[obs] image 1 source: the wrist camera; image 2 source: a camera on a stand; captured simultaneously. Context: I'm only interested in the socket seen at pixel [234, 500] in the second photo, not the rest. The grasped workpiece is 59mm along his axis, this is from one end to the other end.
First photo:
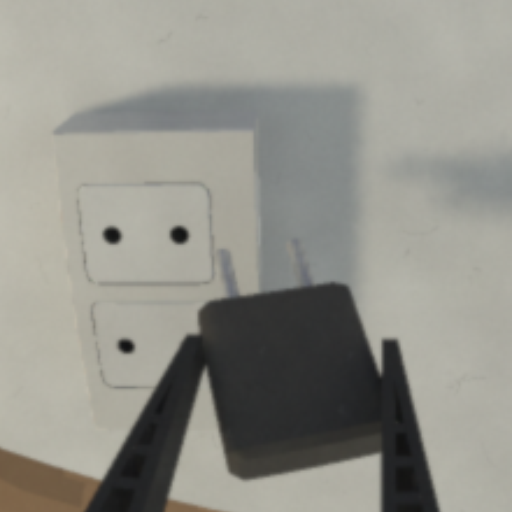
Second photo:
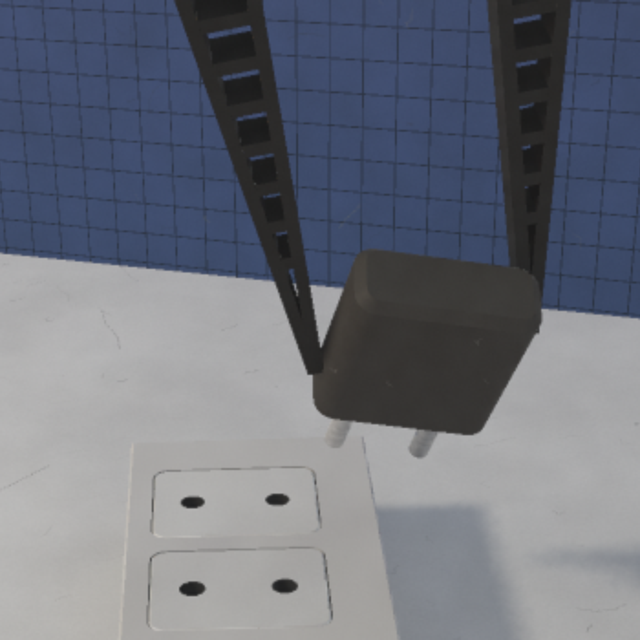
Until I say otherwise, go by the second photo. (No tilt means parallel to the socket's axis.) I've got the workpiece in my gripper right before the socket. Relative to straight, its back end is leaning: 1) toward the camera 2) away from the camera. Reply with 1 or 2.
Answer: 1

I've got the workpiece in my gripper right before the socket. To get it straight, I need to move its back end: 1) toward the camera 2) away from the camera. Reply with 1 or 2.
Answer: 2

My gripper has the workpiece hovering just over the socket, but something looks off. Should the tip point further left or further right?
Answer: Further right.

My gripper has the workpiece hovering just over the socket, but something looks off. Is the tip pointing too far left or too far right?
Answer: Too far left.

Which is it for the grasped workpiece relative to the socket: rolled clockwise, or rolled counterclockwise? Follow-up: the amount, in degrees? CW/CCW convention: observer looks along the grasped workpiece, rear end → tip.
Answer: 0 degrees

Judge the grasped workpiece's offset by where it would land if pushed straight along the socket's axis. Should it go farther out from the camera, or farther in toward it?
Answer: Farther in toward the camera, 2.8 mm.

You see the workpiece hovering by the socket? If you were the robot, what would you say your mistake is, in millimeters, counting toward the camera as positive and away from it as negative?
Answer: -2.8 mm

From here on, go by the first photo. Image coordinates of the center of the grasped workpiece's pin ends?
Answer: (258, 247)

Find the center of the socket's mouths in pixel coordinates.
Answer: (145, 235)

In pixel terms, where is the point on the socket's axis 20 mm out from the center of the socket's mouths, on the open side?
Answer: (132, 265)

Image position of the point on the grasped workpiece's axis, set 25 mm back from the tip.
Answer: (279, 328)

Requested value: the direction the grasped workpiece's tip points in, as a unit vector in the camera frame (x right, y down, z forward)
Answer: [-0.30, -0.67, 0.68]

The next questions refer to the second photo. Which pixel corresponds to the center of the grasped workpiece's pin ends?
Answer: (375, 445)

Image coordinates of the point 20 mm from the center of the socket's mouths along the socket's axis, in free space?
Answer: (232, 422)

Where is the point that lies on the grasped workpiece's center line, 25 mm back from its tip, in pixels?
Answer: (405, 382)

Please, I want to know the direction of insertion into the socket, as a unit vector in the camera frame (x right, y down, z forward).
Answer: [0.04, 0.88, 0.48]

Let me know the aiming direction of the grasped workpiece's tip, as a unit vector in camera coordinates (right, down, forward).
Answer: [-0.15, 0.53, 0.83]

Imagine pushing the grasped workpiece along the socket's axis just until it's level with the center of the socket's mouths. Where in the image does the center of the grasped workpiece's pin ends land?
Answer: (375, 494)

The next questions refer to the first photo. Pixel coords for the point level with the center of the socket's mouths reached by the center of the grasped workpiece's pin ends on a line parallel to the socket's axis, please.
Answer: (258, 230)
